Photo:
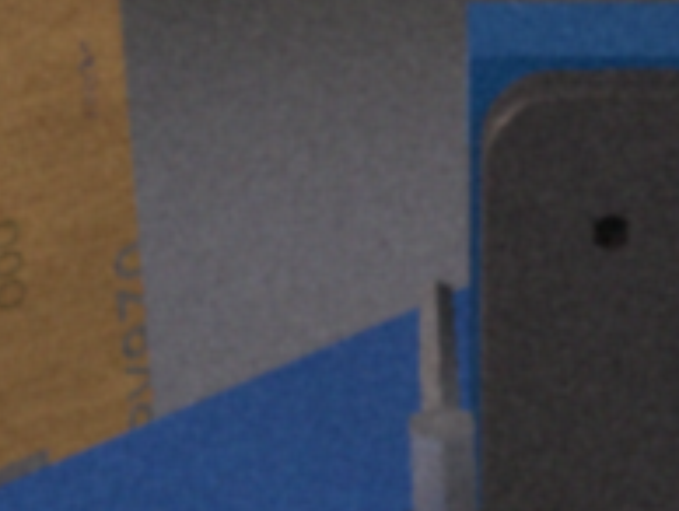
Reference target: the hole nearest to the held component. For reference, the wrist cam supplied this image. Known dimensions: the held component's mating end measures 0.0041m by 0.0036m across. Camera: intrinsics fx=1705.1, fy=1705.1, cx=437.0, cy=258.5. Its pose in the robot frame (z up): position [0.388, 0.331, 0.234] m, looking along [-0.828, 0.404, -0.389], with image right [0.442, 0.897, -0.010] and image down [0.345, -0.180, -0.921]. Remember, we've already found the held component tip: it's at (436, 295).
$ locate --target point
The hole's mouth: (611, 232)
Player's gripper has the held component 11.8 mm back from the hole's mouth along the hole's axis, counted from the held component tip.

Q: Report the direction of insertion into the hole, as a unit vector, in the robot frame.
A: [-0.89, 0.45, 0.00]

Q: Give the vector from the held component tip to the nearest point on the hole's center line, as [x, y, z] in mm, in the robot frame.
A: [8.7, 17.1, 2.2]

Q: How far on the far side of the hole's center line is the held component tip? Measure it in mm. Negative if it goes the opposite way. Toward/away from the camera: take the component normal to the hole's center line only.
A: 0.4

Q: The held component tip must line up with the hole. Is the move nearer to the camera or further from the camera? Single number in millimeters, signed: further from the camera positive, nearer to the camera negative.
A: -0.4

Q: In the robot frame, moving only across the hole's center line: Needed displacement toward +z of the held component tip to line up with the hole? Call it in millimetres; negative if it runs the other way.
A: 2.2

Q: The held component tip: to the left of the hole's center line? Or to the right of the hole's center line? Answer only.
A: left

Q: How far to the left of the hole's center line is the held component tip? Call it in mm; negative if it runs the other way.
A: 19.3

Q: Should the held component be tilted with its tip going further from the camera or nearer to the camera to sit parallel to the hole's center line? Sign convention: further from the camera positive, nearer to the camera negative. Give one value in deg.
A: 0

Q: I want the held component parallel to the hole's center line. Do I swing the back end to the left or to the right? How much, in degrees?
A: 2° left

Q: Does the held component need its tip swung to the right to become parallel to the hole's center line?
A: yes

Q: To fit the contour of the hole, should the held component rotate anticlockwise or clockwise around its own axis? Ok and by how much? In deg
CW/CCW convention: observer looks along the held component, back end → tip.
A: 2° clockwise
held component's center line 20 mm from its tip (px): (440, 382)
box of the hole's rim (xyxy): [592, 214, 630, 251]
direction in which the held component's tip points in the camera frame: [-0.02, -0.39, 0.92]
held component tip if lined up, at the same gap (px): (620, 275)
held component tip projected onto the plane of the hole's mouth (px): (437, 251)
